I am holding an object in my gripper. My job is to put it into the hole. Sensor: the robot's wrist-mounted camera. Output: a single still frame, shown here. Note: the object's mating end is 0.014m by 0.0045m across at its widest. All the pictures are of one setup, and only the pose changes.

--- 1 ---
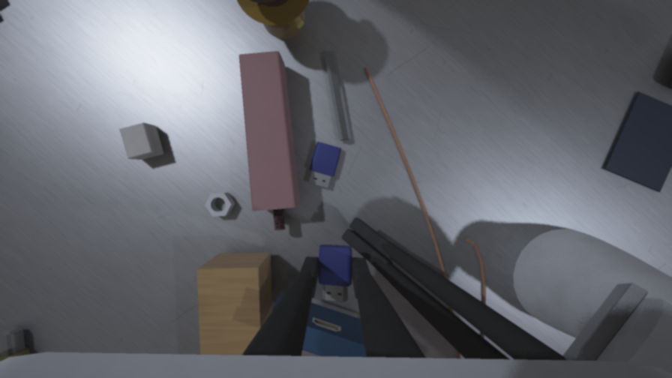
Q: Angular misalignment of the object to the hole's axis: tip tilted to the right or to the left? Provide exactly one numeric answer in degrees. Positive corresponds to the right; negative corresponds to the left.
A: +18
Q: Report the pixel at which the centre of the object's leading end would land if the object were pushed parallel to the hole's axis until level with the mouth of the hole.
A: [326, 323]
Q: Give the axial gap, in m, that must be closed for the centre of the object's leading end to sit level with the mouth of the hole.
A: 0.014 m

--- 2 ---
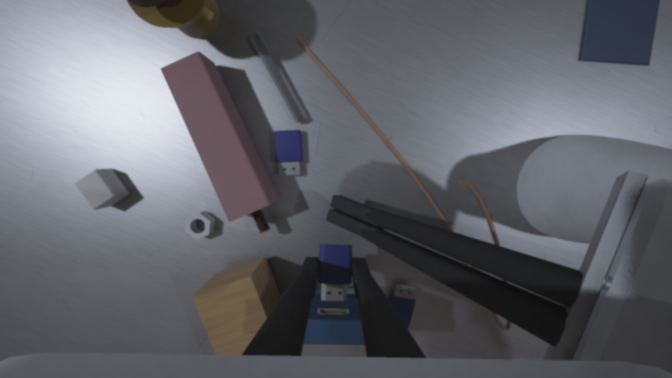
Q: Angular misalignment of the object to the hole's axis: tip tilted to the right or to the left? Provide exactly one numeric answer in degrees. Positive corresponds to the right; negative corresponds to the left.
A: -1
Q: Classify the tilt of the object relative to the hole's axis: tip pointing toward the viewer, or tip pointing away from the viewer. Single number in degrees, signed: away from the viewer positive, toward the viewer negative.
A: -14
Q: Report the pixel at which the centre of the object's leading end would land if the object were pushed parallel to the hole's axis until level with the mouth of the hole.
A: [333, 306]
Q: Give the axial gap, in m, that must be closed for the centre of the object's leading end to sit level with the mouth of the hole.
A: 0.004 m

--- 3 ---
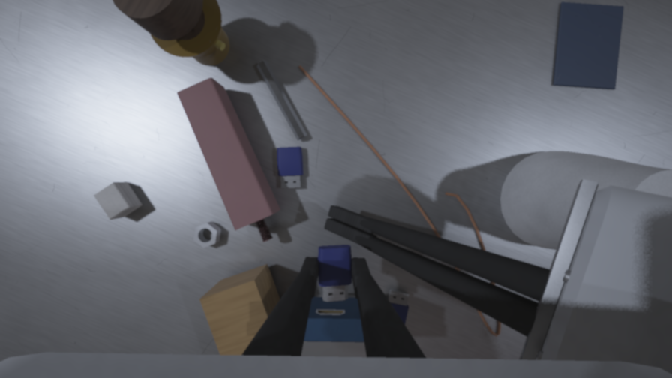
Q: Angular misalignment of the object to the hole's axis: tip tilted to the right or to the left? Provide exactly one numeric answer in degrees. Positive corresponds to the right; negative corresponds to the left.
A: +2
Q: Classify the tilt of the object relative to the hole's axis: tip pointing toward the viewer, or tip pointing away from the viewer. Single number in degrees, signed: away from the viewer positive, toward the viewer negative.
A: +2
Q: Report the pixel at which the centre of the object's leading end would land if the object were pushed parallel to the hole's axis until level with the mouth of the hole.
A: [335, 315]
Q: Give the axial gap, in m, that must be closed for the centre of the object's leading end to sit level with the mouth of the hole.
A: 0.009 m

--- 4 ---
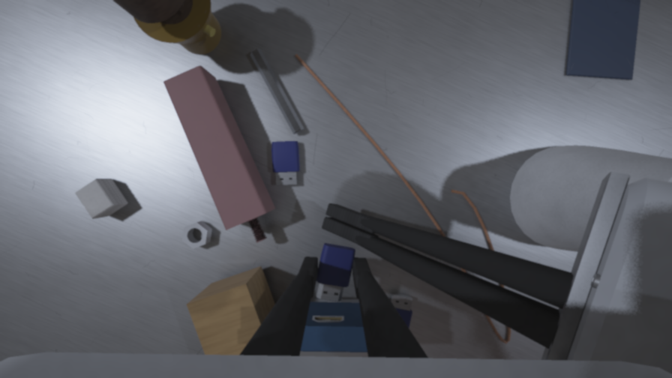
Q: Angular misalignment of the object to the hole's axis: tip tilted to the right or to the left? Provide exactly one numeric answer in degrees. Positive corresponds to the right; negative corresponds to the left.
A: -11
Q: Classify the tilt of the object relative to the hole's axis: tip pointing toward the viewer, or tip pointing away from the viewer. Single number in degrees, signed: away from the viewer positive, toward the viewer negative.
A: 0
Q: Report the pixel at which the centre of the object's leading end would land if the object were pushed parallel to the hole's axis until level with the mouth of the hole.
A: [328, 311]
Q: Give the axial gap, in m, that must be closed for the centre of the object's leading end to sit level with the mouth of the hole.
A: 0.007 m

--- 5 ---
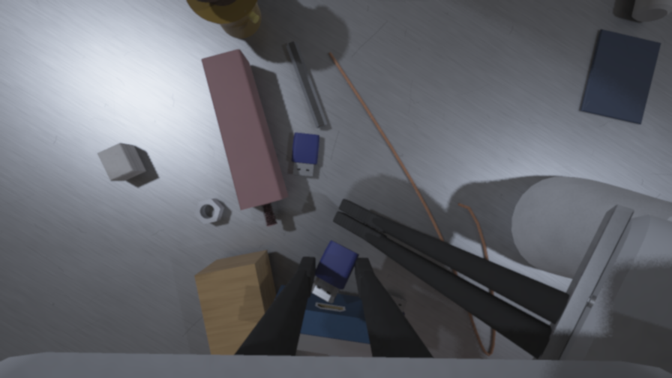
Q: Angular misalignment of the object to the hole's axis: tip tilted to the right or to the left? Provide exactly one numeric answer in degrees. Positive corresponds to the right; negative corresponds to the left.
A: -17
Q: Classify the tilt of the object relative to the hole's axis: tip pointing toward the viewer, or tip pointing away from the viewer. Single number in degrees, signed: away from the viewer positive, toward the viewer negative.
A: -8
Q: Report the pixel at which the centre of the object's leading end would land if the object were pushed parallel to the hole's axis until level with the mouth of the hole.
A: [319, 306]
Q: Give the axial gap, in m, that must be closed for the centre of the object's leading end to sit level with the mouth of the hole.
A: 0.005 m
